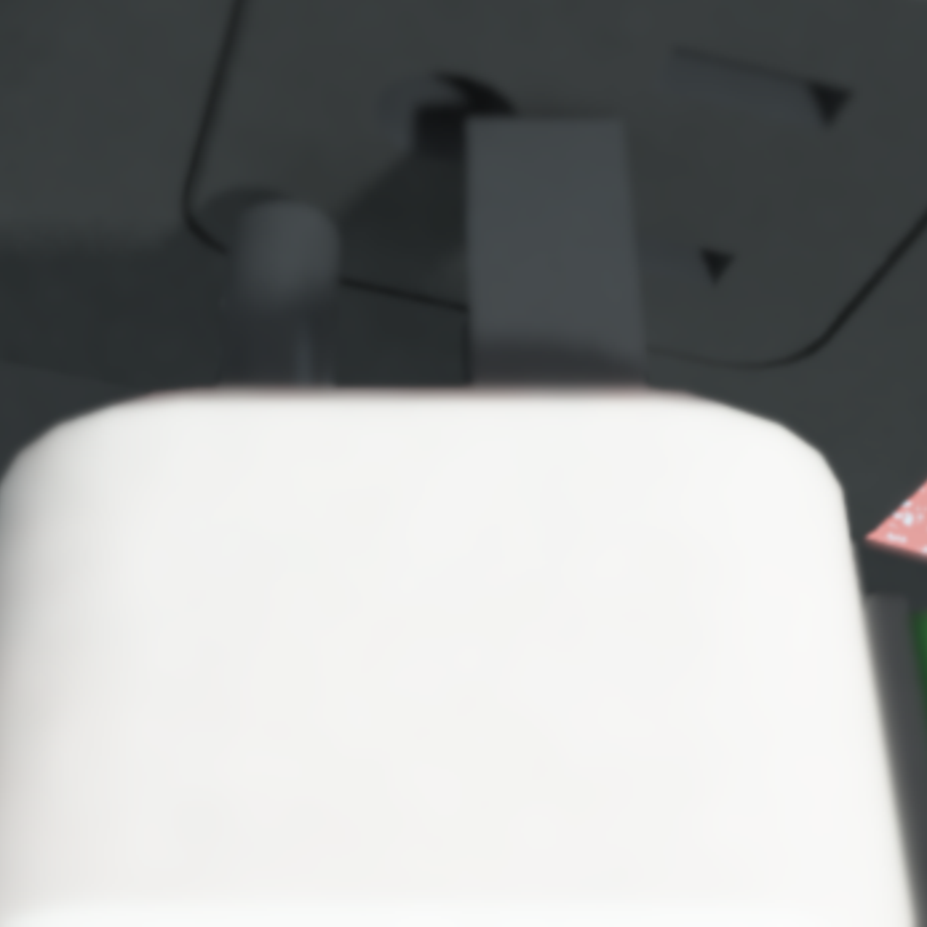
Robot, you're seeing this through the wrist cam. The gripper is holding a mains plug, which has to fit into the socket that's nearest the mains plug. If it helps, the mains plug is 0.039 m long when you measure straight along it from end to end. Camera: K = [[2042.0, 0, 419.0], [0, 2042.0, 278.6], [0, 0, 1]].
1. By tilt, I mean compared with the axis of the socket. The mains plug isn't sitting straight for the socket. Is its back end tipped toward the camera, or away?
Toward
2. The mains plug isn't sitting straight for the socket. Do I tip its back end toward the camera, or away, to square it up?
Away
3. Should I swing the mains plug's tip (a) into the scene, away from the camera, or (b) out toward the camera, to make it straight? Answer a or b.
b
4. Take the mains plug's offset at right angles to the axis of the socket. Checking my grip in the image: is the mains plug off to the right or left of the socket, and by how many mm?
Left, 6.5 mm
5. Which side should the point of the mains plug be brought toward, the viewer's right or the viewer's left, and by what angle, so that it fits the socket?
The viewer's right, 5°
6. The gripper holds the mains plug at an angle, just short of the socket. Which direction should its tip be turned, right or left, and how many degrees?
Right, 5 degrees
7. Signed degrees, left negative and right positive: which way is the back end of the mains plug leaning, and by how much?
+5°
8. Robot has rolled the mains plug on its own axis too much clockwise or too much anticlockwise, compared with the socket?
anticlockwise
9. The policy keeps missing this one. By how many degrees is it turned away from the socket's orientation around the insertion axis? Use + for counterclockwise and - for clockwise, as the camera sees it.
15°
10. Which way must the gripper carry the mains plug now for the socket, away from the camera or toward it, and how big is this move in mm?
Toward the camera, 4.4 mm.
